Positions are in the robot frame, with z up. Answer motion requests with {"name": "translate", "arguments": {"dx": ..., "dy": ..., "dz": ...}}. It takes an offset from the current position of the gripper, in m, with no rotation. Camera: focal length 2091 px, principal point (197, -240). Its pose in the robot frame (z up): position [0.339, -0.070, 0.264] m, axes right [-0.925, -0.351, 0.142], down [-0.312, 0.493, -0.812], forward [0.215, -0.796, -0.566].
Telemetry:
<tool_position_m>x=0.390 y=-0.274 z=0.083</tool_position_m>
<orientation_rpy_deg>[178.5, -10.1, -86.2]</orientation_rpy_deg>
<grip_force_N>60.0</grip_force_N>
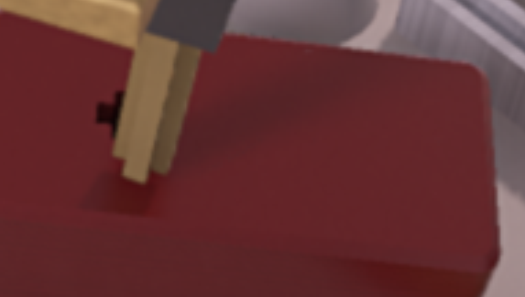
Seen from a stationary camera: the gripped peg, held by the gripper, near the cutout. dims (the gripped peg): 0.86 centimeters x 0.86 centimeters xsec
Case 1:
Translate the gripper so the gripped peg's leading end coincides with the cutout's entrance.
{"name": "translate", "arguments": {"dx": 0.006, "dy": -0.007, "dz": -0.001}}
